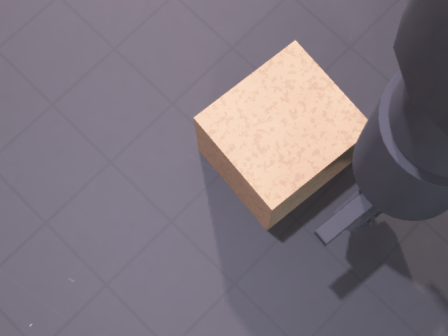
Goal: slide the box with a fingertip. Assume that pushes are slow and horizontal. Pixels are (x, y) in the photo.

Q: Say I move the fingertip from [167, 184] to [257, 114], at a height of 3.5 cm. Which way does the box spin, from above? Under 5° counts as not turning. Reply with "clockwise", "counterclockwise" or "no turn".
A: clockwise
